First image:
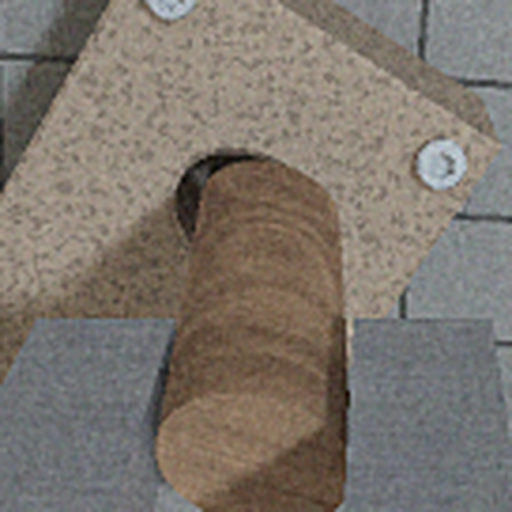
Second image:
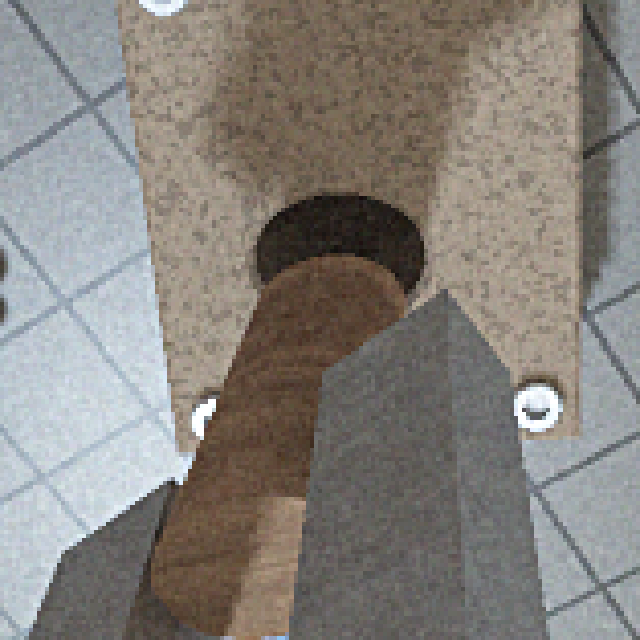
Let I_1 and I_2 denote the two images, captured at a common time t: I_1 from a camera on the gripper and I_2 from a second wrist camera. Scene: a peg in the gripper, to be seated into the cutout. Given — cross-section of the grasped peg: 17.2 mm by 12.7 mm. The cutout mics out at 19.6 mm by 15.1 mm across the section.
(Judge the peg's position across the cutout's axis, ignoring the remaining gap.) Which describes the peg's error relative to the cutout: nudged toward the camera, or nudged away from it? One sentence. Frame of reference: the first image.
It's nudged toward the camera.

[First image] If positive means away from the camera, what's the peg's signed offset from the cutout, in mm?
-3.0 mm

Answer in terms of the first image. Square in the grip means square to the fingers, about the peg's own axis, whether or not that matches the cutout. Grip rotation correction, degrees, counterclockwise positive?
+21°

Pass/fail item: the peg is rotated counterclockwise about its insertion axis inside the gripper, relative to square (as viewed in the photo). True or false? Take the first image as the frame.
False

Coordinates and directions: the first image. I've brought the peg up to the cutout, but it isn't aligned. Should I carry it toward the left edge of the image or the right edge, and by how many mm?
The left edge, 2.5 mm

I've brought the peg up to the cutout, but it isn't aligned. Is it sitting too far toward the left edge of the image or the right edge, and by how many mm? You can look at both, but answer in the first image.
The right edge, 2.5 mm

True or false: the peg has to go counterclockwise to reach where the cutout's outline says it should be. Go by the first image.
False.

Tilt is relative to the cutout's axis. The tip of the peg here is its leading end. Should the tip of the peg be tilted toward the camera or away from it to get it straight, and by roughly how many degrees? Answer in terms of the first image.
Away from the camera, 3°

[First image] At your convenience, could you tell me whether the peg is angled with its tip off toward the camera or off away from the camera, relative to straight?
Toward
